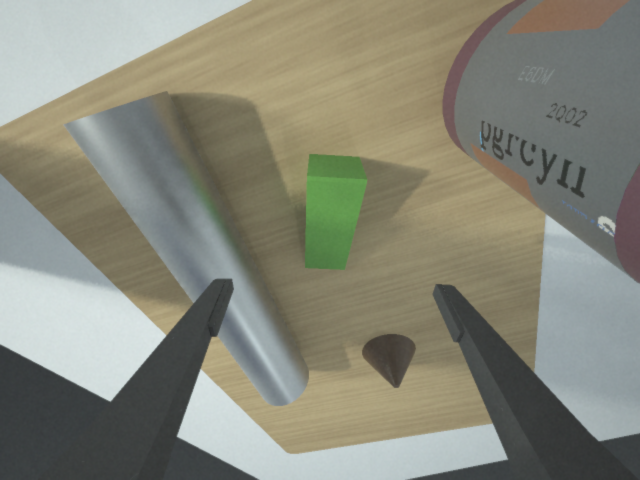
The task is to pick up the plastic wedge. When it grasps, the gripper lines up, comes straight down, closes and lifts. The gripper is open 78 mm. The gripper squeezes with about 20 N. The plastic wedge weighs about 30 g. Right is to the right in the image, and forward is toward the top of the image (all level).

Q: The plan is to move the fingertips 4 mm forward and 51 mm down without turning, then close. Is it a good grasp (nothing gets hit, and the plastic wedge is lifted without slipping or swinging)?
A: Yes.

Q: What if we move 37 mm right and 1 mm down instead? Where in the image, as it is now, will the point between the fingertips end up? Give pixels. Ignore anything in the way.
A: (427, 283)

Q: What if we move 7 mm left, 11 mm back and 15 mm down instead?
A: (316, 281)

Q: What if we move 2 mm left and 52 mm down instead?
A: (327, 219)

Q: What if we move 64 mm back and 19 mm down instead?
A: (329, 346)

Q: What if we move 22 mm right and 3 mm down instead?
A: (388, 280)

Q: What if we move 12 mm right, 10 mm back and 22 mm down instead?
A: (357, 270)
